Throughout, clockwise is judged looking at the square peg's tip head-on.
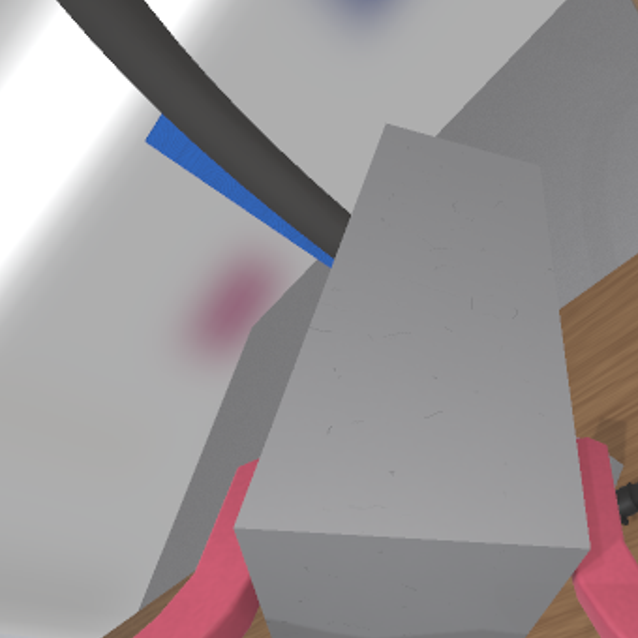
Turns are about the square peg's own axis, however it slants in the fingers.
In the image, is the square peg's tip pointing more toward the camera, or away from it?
away

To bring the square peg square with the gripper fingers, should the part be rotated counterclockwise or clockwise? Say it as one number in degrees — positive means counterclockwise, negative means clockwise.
-17

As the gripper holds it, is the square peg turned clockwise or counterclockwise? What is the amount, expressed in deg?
17° counterclockwise
